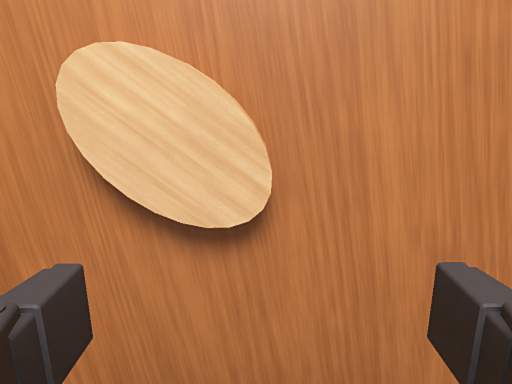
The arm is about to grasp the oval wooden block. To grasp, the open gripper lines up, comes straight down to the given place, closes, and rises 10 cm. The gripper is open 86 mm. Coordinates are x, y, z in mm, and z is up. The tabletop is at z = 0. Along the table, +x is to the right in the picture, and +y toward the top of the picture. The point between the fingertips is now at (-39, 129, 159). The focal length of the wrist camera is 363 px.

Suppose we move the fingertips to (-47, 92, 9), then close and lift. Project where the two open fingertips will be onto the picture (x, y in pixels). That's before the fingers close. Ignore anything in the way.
(183, 229) and (310, 228)

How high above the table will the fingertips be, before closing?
9 mm

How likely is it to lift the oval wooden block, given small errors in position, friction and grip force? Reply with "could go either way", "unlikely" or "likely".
unlikely

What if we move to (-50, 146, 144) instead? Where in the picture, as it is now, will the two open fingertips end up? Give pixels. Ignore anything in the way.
(68, 218) and (375, 217)

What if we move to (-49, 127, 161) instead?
(48, 314) and (394, 314)

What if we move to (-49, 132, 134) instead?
(94, 250) and (366, 249)
